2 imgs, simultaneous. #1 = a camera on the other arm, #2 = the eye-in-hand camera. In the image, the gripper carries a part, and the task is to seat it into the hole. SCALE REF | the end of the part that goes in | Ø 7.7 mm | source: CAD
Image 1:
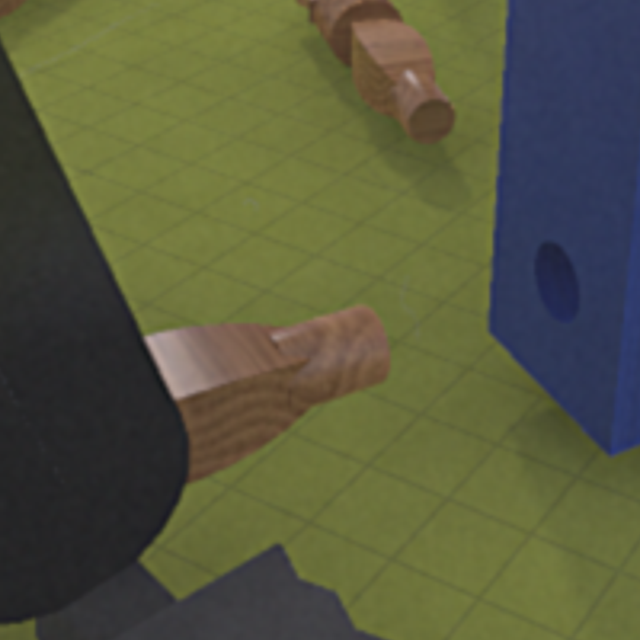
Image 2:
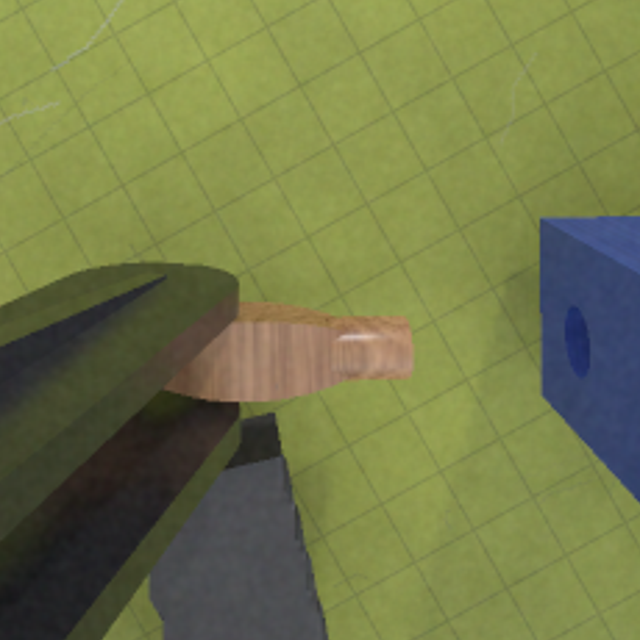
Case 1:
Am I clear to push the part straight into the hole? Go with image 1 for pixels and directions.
Yes. It's lined up and straight, so guide it straight in.

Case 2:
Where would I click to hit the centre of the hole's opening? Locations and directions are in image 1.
x=556, y=282

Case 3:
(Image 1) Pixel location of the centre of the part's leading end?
x=372, y=343

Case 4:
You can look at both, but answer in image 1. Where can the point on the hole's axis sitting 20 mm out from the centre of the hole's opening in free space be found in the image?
x=382, y=336

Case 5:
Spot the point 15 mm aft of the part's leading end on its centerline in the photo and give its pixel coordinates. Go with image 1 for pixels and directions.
x=220, y=392

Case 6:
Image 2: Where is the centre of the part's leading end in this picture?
x=407, y=346

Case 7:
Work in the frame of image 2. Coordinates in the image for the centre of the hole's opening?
x=577, y=341

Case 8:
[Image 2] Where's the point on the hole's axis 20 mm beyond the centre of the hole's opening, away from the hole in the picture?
x=417, y=344

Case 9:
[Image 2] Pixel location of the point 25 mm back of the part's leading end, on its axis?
x=208, y=351

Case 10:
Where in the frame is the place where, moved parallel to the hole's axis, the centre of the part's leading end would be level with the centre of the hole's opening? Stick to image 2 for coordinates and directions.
x=576, y=344

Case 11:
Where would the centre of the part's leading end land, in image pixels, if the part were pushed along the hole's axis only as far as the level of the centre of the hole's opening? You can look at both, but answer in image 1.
x=558, y=285
